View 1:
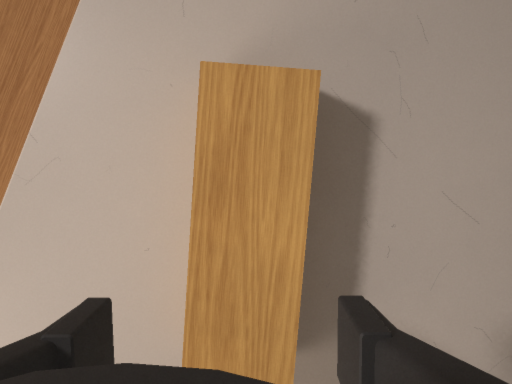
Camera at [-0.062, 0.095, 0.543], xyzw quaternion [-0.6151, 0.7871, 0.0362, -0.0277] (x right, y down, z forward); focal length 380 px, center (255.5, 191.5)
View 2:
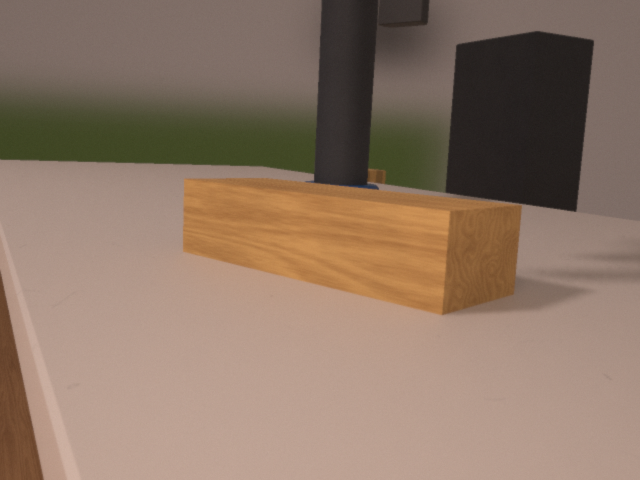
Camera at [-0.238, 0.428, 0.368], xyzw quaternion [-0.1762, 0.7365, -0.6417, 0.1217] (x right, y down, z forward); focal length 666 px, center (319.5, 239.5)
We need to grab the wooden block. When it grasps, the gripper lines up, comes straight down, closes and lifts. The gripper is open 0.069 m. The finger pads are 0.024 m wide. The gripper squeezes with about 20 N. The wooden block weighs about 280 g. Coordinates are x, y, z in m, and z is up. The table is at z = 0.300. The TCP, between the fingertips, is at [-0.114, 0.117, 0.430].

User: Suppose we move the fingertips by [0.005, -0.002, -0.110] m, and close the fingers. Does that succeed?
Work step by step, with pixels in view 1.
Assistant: Open fingertips: [183, 241] and [298, 240]
Their height above the table: 0.021 m
Way in: a finger hits the wooden block at [307, 225].
Answer: No
